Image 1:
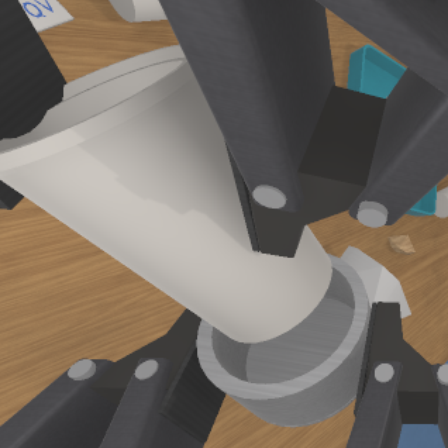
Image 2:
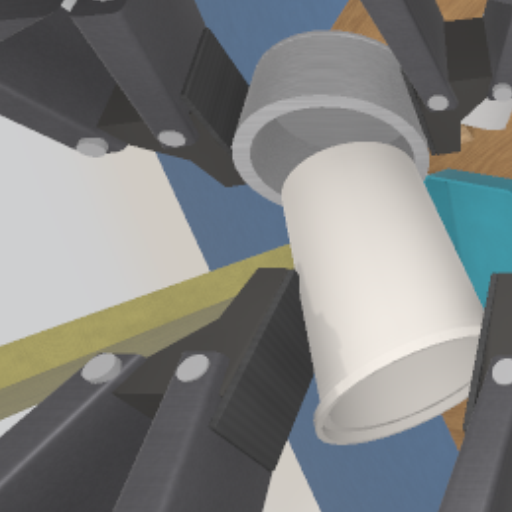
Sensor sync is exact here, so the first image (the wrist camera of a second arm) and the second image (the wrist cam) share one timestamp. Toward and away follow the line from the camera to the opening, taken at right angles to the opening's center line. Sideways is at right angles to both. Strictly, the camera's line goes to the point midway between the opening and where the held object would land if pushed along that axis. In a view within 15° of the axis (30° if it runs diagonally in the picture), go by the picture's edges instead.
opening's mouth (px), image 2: x=337, y=162
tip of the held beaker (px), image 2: x=353, y=187
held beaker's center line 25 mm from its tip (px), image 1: x=213, y=223
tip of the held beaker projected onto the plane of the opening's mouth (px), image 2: x=354, y=174
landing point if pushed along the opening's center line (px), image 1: x=282, y=297
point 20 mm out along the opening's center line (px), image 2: x=329, y=227
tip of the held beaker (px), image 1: x=277, y=289
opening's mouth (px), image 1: x=285, y=314
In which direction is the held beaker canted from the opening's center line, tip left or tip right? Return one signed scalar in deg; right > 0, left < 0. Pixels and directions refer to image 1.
+9
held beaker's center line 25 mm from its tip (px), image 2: x=380, y=266
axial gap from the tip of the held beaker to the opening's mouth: 4.3 mm
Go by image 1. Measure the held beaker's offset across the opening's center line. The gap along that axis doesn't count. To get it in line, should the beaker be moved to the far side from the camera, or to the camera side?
To the camera side, 5.5 mm.
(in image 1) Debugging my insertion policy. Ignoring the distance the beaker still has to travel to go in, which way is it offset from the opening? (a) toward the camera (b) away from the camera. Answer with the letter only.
b
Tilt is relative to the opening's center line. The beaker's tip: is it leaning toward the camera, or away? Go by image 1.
toward
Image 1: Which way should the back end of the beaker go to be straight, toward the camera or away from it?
Toward the camera, by 13°.
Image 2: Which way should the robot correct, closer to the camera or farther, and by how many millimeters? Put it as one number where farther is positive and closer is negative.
-3.9 mm
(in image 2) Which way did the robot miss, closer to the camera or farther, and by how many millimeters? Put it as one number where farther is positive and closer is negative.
+3.9 mm
